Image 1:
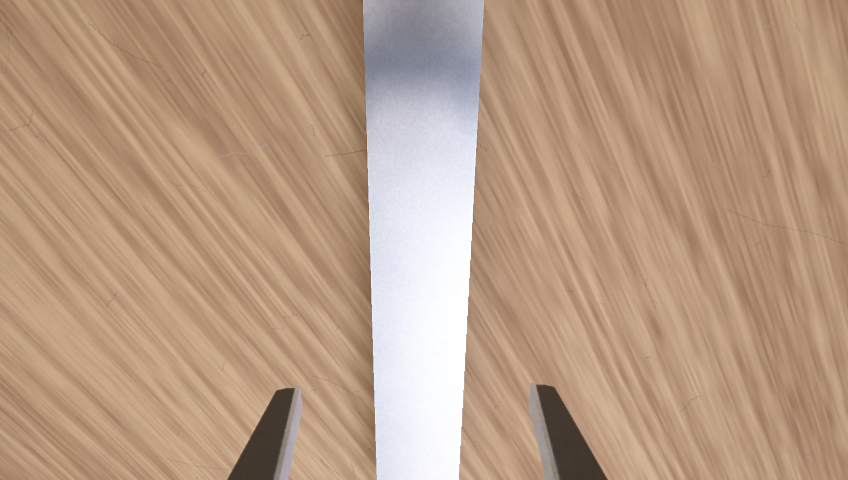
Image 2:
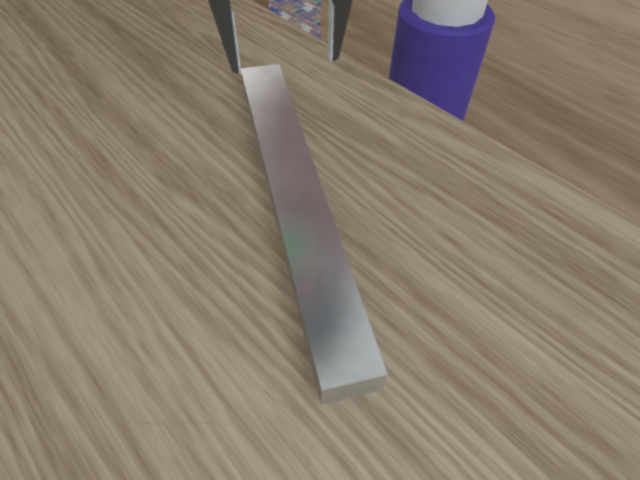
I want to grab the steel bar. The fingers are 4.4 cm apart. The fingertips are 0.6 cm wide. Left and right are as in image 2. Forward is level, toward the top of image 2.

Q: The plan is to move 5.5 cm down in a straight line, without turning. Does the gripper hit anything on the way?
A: No
